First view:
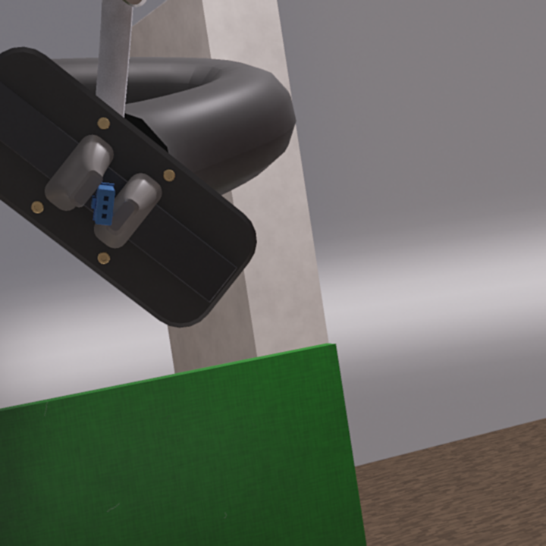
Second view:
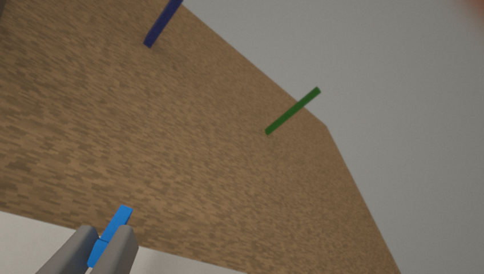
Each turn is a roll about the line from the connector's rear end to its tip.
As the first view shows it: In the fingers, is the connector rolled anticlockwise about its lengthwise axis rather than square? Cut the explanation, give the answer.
yes
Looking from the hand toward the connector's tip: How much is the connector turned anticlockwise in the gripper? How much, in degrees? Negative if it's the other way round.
-32
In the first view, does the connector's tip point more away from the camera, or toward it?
toward
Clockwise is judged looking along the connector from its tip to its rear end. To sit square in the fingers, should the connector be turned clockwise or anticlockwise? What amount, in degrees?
clockwise, 32°
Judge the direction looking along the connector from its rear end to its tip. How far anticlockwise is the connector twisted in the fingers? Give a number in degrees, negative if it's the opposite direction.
-32
